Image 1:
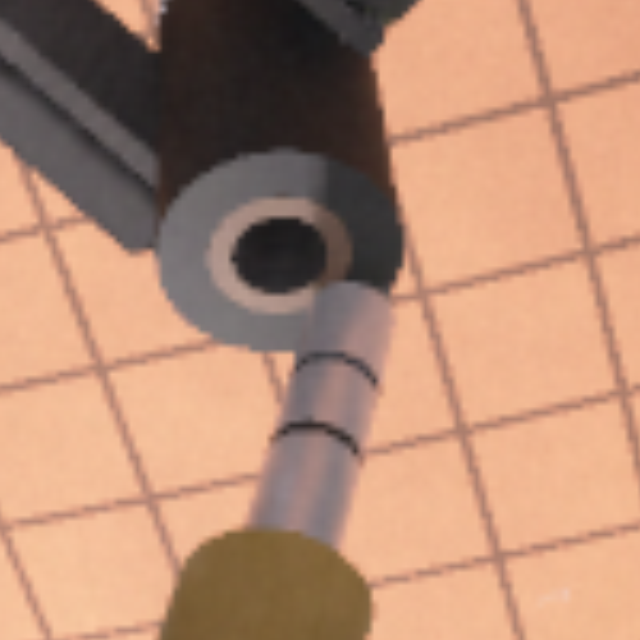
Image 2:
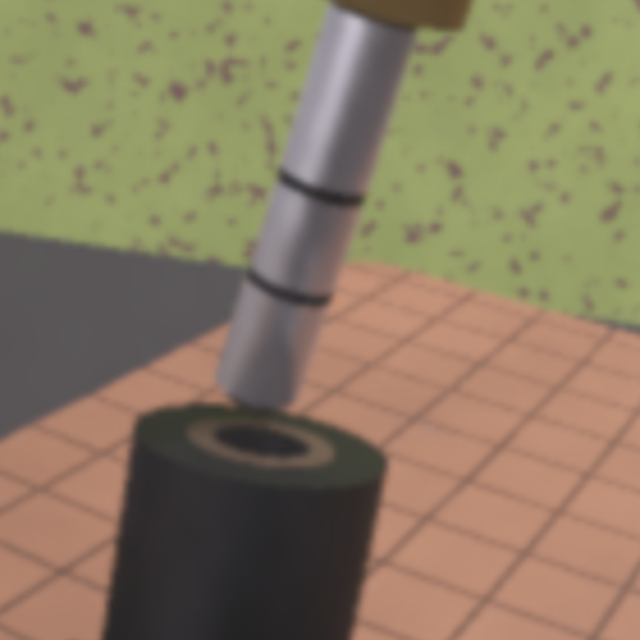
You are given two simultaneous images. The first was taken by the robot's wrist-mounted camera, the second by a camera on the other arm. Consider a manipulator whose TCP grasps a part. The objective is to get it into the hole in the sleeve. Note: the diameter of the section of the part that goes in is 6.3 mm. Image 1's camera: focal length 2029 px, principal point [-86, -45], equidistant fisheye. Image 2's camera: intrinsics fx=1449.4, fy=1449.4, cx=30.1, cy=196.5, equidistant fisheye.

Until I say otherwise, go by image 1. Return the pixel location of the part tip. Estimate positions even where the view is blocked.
[354, 310]
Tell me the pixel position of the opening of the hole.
[279, 255]
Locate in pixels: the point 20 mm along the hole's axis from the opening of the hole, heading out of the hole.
[292, 442]
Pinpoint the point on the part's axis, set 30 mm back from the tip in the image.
[274, 600]
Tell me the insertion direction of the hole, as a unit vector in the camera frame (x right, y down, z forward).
[0.11, -0.47, 0.88]
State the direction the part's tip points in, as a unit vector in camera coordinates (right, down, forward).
[0.33, -0.44, 0.84]
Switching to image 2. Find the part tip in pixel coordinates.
[252, 397]
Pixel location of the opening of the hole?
[261, 442]
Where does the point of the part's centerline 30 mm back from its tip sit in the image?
[378, 2]
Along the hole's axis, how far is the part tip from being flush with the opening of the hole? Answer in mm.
1 mm
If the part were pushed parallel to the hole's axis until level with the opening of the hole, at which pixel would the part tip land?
[249, 413]
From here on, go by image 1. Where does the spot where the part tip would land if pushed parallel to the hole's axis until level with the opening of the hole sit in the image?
[352, 300]
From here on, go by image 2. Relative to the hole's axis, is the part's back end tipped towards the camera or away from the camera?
Towards
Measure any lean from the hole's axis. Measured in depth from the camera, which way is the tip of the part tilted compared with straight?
Away from the camera
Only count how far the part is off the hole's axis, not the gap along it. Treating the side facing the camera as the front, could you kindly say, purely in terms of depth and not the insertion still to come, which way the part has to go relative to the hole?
Toward the front
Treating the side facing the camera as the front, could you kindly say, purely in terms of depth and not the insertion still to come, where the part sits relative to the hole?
Behind it
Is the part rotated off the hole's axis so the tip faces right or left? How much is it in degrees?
Left, 9°
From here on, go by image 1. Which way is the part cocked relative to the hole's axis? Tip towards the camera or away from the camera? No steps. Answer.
Away
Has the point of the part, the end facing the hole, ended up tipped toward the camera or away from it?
Away from it
